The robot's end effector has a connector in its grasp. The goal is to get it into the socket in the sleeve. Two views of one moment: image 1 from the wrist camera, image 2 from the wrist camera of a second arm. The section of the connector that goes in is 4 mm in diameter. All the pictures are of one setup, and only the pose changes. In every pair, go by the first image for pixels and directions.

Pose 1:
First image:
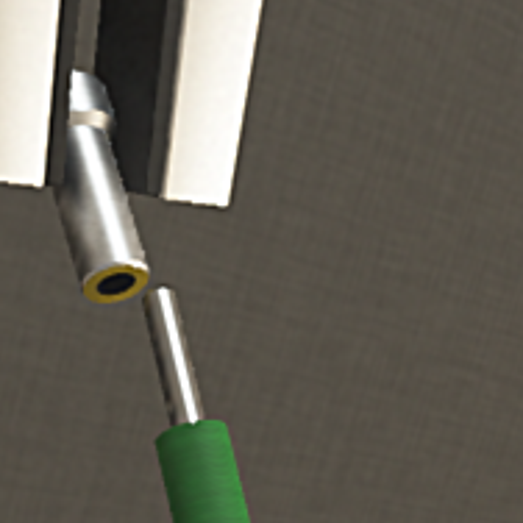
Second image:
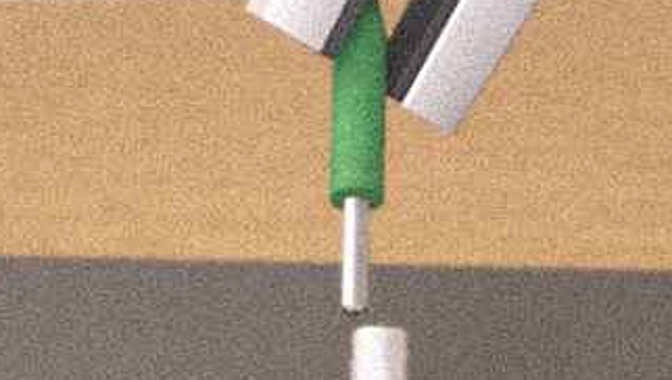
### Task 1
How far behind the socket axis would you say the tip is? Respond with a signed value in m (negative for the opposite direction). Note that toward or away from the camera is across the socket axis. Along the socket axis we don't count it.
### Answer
0.0005
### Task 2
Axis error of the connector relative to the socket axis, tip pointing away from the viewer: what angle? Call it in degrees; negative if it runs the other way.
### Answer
-3
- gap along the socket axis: 0.0024 m

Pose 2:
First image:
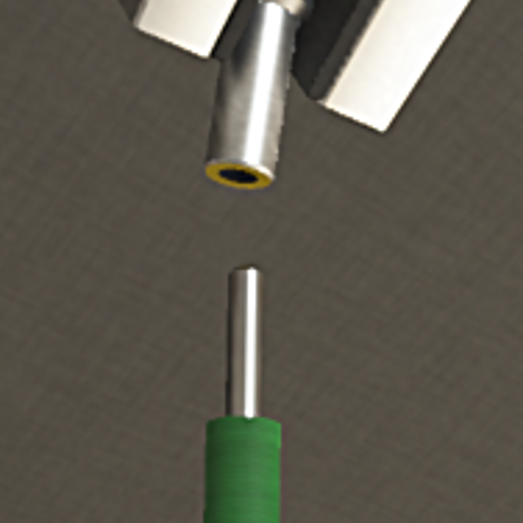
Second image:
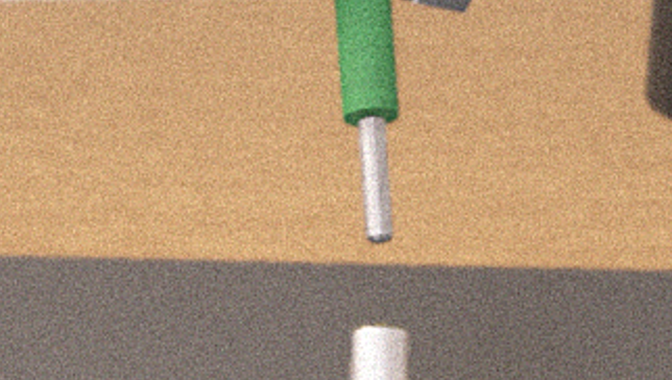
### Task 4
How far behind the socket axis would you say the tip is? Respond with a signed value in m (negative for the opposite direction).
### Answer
-0.0044
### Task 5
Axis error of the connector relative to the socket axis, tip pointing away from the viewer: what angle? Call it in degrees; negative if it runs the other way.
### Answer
5
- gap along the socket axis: 0.0121 m

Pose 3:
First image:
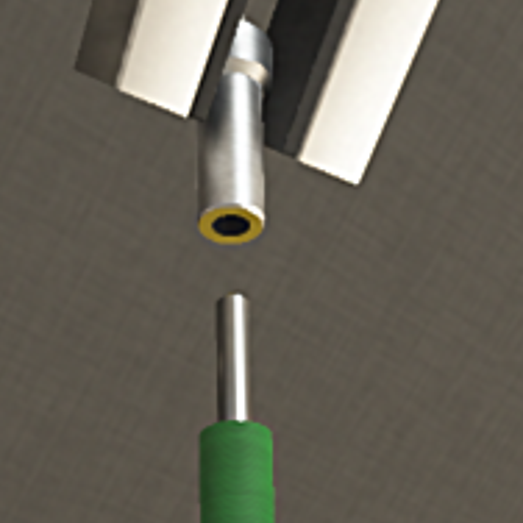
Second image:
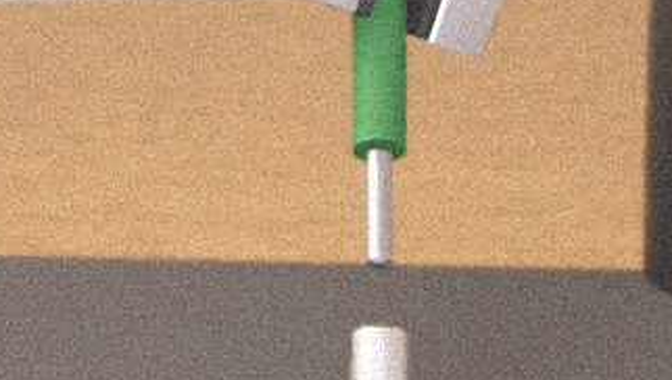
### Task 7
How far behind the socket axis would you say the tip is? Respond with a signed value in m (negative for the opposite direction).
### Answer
0.0000
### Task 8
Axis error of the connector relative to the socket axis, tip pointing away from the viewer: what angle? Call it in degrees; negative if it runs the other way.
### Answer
0
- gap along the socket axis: 0.0103 m

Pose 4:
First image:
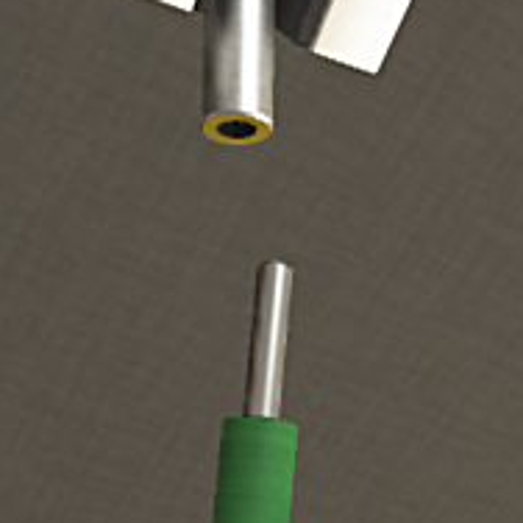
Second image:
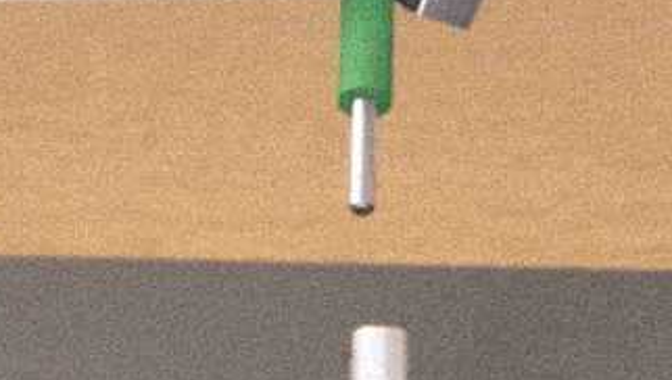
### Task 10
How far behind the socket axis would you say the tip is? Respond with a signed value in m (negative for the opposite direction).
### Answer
-0.0026
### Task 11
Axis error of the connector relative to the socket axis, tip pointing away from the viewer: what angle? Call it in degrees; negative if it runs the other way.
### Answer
-5
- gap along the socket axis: 0.0168 m

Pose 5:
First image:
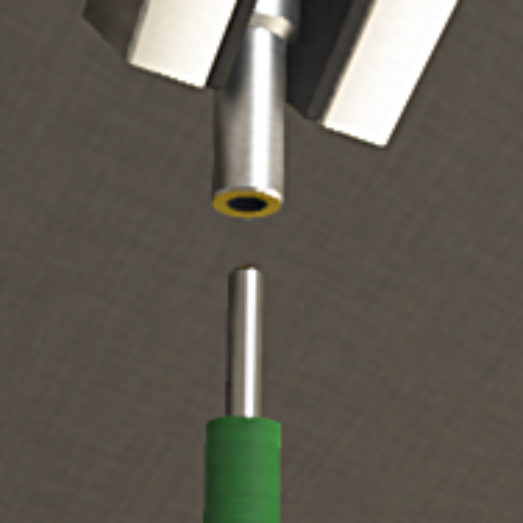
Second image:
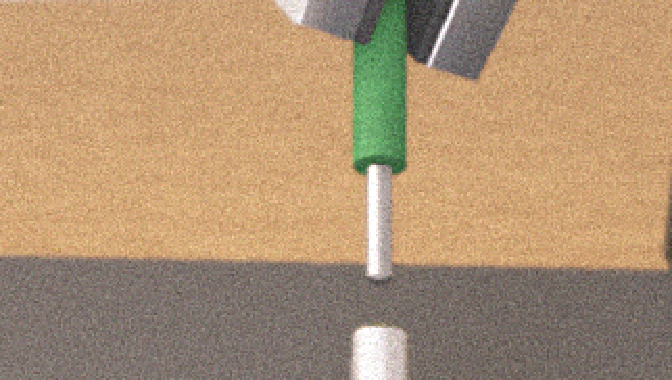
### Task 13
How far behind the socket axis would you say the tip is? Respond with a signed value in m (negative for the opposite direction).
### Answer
0.0000
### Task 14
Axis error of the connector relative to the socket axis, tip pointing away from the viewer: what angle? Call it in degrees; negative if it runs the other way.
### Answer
0
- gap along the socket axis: 0.0079 m

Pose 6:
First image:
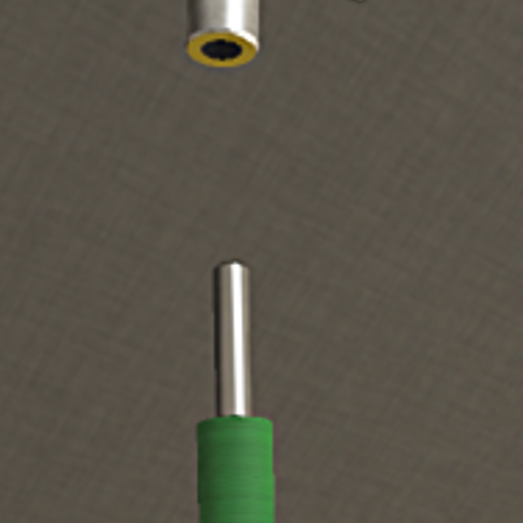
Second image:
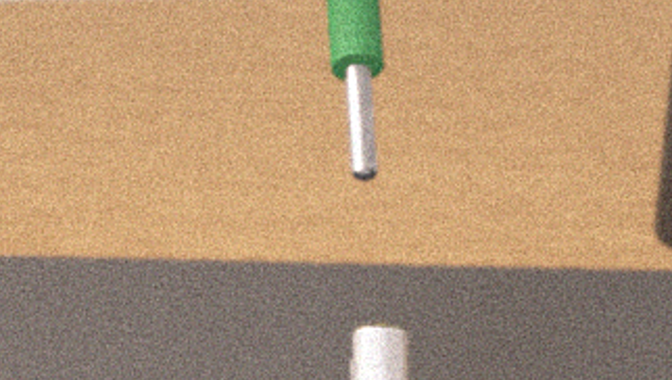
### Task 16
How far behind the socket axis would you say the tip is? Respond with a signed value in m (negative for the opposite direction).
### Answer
0.0019
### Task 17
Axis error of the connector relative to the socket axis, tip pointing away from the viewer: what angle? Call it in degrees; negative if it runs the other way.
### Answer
-3
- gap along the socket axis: 0.0245 m
